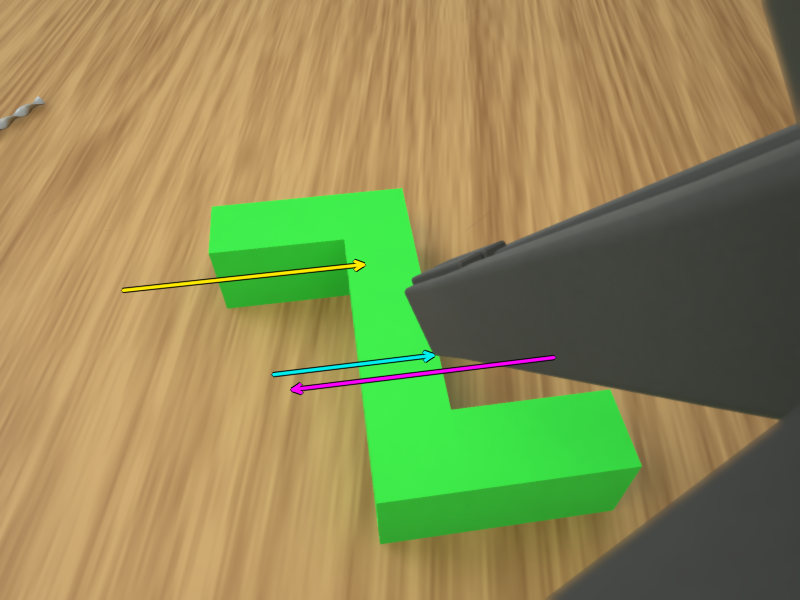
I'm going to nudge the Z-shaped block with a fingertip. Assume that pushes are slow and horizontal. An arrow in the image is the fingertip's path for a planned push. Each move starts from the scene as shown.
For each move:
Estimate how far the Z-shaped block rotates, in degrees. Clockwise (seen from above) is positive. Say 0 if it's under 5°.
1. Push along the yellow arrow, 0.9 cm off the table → 24
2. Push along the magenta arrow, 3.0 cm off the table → 35
